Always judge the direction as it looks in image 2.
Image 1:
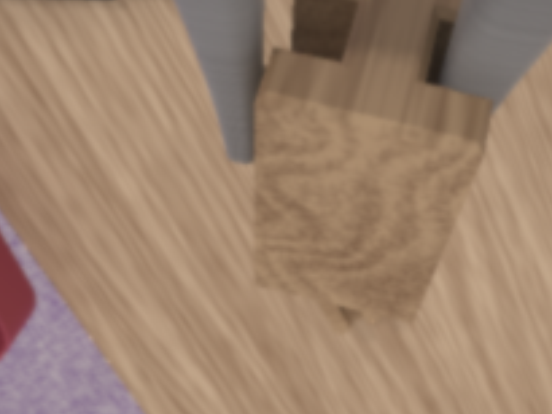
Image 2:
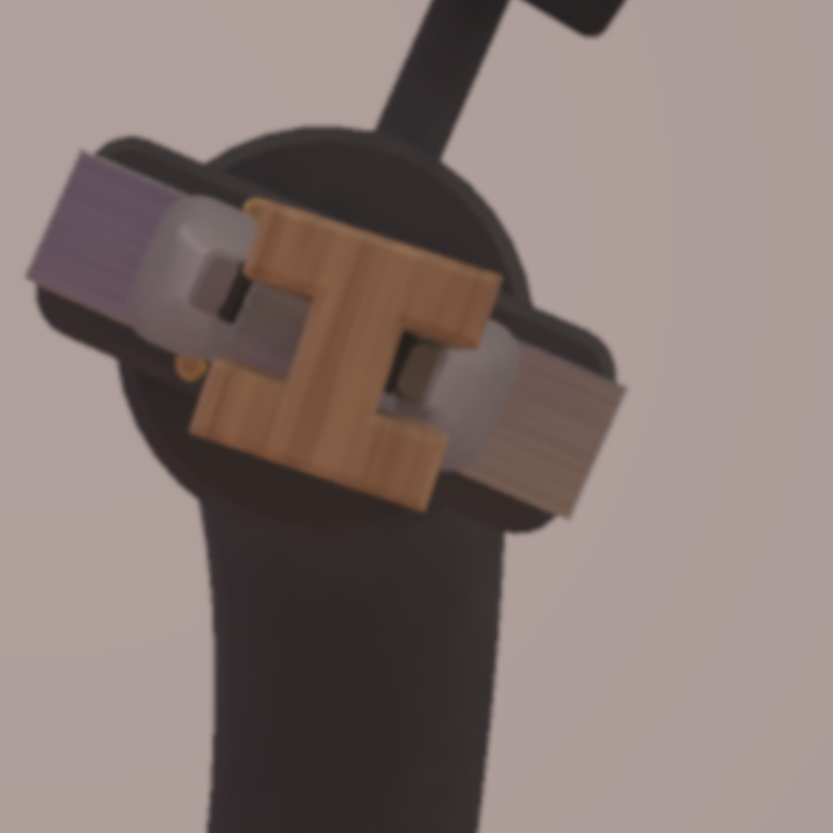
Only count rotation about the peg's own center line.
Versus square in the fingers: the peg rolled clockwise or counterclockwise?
counterclockwise
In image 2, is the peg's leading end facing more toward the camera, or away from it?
toward
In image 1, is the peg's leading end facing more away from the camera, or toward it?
away
